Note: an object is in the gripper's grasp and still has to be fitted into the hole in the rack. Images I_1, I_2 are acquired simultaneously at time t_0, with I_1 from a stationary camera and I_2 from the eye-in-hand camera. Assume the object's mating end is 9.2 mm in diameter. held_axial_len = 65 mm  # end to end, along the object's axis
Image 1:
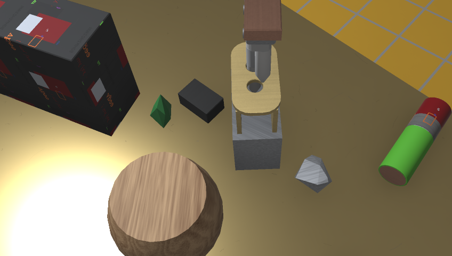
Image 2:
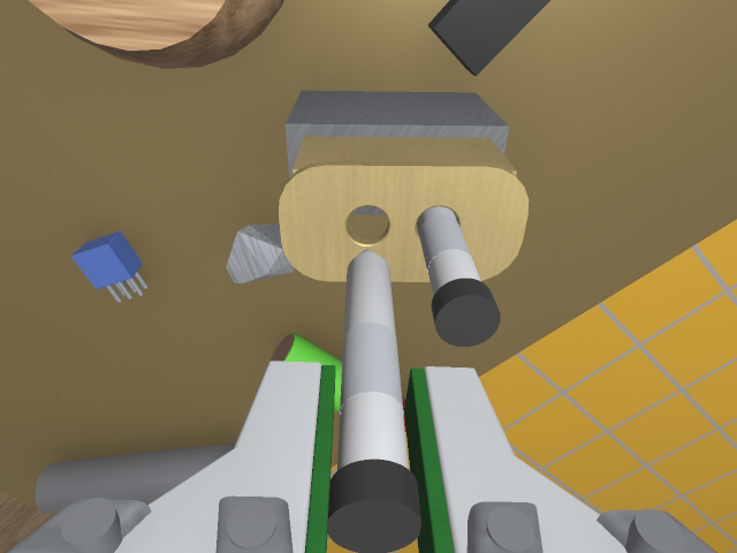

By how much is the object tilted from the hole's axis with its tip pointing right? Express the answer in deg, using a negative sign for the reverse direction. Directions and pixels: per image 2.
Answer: 0

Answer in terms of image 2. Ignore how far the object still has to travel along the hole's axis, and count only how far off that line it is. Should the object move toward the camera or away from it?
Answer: toward

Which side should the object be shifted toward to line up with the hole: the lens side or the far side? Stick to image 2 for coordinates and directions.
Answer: the lens side
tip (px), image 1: [262, 81]
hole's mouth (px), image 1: [255, 85]
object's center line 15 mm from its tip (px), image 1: [262, 65]
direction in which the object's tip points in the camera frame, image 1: [0.06, 0.53, 0.85]
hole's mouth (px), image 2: [367, 226]
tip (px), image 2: [367, 253]
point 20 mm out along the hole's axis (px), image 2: [369, 271]
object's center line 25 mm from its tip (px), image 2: [369, 319]
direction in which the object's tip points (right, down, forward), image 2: [-0.01, -0.53, 0.85]
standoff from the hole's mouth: 4.2 mm
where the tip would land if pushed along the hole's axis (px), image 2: [367, 244]
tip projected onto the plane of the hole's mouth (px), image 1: [262, 85]

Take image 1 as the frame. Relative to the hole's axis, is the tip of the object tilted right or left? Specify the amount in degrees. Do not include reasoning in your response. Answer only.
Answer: 0°
